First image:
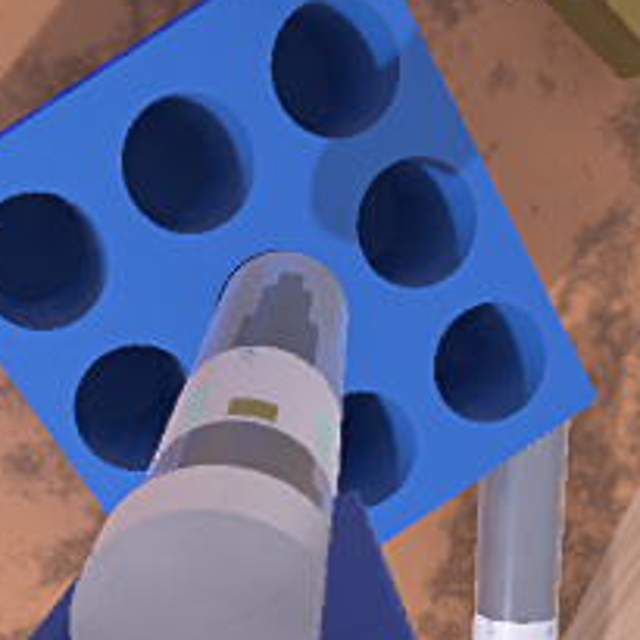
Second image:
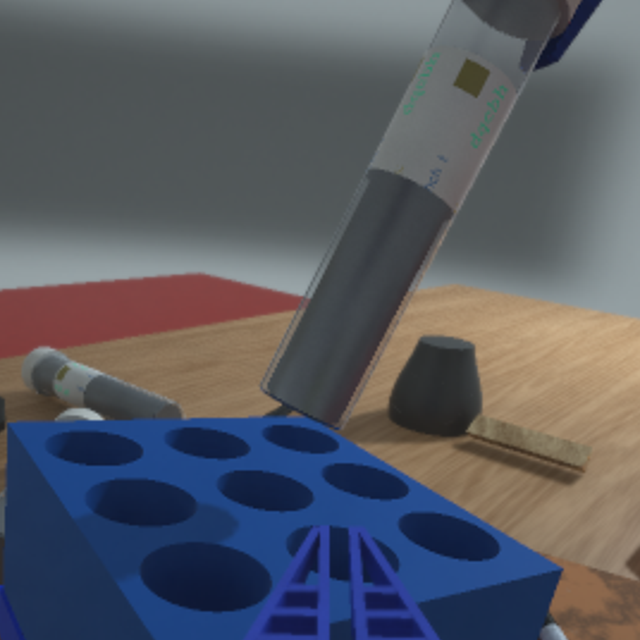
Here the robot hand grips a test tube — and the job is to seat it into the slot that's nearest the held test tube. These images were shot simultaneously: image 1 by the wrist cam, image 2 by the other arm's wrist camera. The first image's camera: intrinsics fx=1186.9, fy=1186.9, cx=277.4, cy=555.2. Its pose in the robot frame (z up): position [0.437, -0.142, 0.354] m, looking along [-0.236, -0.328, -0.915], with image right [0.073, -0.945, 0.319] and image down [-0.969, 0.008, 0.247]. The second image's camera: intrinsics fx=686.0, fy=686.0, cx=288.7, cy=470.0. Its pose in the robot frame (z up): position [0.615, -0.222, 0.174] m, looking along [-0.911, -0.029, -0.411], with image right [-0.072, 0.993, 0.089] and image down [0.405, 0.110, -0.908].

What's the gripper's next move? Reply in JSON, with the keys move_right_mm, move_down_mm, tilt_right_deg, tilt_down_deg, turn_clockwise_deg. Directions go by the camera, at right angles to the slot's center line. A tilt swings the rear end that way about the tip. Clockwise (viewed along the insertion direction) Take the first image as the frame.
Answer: {"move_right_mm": 5.6, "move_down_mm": 3.8, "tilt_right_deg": 18, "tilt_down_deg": -9, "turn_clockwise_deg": 0}
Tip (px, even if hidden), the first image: [284, 313]
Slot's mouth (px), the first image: [278, 315]
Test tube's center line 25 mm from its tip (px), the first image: [275, 350]
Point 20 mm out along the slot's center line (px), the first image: [300, 326]
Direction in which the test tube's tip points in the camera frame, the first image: [0.07, -0.46, 0.88]
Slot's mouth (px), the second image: [265, 489]
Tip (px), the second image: [299, 409]
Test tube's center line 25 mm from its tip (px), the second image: [340, 331]
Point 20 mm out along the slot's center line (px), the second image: [276, 428]
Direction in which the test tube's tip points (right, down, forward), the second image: [-0.45, 0.88, 0.16]
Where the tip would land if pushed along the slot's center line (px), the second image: [283, 497]
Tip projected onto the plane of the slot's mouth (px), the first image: [255, 300]
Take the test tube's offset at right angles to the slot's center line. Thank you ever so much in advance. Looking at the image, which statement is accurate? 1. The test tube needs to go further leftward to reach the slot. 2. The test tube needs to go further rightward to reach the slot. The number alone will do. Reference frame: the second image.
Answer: 1
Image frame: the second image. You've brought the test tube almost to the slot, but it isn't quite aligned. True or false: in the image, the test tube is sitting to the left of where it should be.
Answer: False
